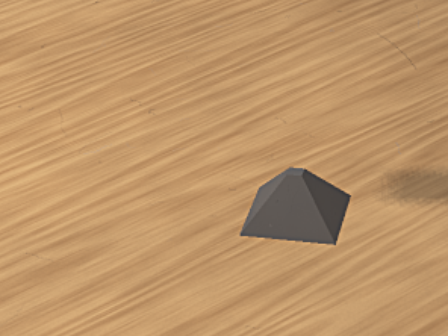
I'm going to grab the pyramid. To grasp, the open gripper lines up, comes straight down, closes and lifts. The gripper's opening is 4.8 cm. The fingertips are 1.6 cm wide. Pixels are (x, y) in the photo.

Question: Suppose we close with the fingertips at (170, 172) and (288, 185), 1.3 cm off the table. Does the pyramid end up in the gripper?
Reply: No.
